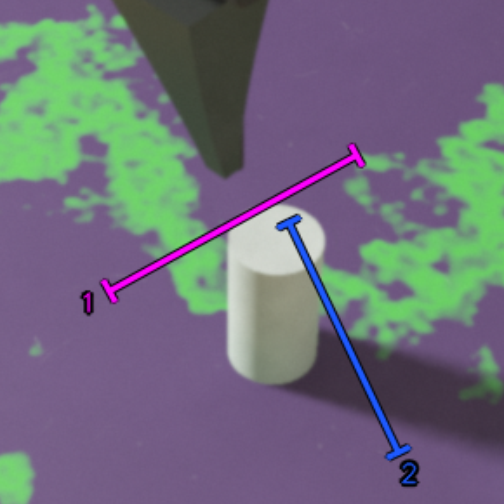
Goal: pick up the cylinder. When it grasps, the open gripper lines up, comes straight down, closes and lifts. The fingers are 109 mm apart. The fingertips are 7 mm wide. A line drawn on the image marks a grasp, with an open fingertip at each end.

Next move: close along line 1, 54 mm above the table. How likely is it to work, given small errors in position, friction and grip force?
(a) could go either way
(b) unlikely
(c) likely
b
